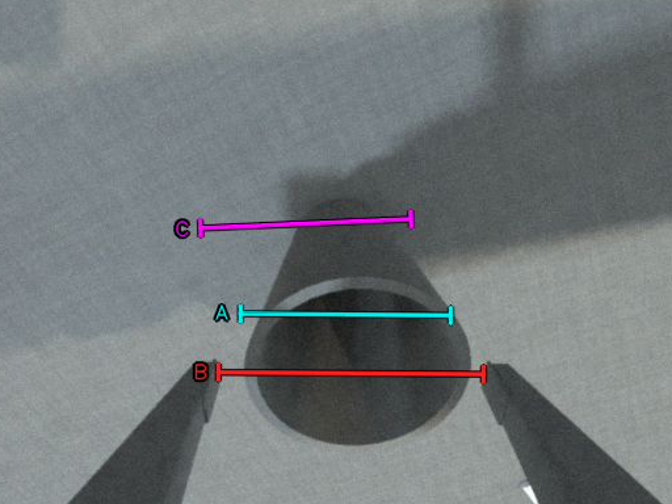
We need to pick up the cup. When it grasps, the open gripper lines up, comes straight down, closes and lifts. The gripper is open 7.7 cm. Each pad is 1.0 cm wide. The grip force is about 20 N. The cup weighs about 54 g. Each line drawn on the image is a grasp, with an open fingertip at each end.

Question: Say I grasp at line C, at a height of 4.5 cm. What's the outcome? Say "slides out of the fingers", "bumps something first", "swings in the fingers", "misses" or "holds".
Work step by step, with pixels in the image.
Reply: Open fingertips: (200, 228) and (410, 219)
Way in: clear.
The fingers overlap it by 4.6 cm from their tips.
They meet a corner or a slope.
That's too steep for friction to hold.
Answer: slides out of the fingers
